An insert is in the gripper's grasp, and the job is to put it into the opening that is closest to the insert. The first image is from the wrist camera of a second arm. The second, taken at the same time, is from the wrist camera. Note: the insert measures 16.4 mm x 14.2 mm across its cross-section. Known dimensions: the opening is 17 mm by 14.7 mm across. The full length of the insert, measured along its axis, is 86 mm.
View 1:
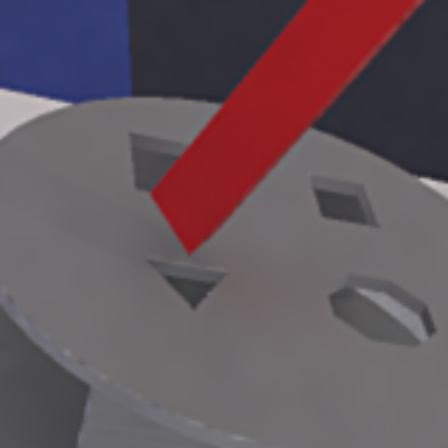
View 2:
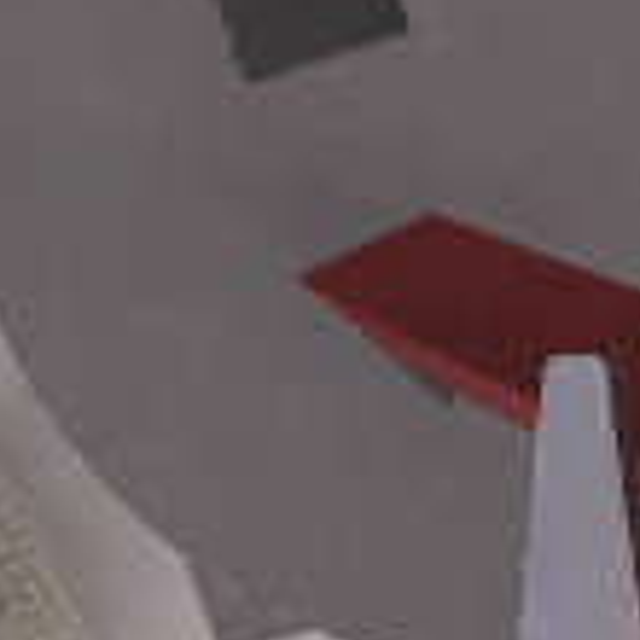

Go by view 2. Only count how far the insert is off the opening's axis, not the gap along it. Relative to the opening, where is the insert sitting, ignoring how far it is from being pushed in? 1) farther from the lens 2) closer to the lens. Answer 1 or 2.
2
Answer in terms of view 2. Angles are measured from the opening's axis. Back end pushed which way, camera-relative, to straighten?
Away from the camera.
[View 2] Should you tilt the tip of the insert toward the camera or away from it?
toward
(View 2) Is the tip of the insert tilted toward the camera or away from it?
away
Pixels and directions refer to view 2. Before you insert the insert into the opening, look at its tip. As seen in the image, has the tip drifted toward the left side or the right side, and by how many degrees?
The left side, 23 degrees
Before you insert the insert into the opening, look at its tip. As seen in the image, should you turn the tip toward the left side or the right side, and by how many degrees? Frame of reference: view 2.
The right side, 23 degrees
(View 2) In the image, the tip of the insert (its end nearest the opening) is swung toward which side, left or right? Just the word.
left
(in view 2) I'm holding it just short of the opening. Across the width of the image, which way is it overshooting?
To the left.
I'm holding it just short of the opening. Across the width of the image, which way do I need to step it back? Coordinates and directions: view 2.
To the right.
